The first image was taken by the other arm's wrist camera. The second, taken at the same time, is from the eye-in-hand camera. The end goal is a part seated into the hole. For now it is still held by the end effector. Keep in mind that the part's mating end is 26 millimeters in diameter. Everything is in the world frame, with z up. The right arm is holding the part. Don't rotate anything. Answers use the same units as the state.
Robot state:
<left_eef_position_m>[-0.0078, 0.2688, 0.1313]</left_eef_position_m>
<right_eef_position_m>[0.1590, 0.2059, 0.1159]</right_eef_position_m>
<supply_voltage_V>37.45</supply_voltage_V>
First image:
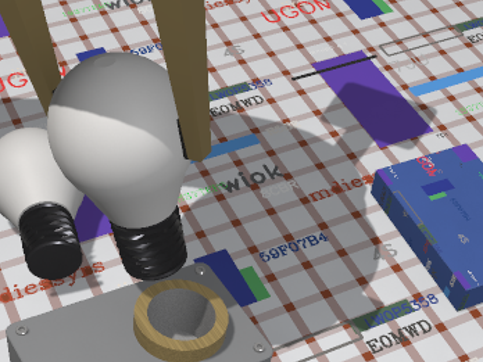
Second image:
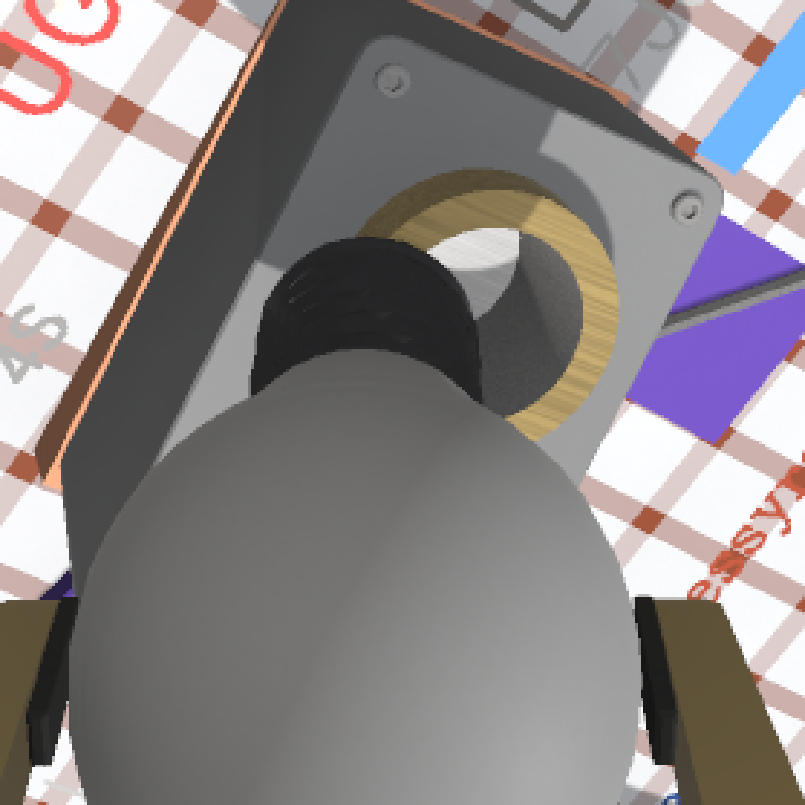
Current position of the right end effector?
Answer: [0.1590, 0.2059, 0.1159]
